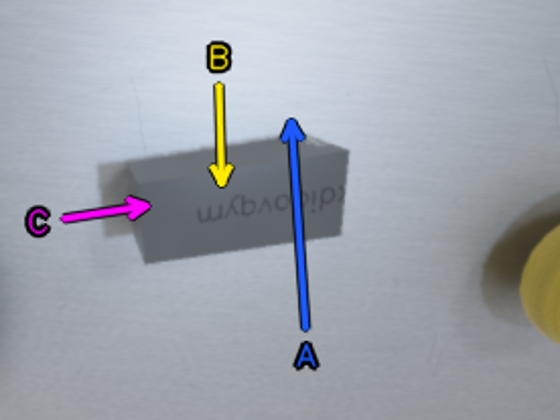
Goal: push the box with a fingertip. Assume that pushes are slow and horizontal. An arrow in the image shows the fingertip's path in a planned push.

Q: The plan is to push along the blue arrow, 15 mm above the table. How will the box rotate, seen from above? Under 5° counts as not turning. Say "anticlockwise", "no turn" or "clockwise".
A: anticlockwise
